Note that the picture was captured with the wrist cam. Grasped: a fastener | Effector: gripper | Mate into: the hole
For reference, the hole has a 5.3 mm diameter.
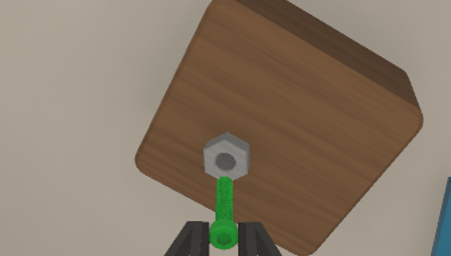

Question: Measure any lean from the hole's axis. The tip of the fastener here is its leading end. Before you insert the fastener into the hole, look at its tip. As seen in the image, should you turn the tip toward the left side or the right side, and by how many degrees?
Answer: The right side, 9 degrees
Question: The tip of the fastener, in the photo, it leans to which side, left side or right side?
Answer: left
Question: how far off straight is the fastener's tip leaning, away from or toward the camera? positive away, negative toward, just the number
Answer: +4°
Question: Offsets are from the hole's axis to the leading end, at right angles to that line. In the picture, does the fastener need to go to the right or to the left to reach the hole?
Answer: It needs to go to the left.
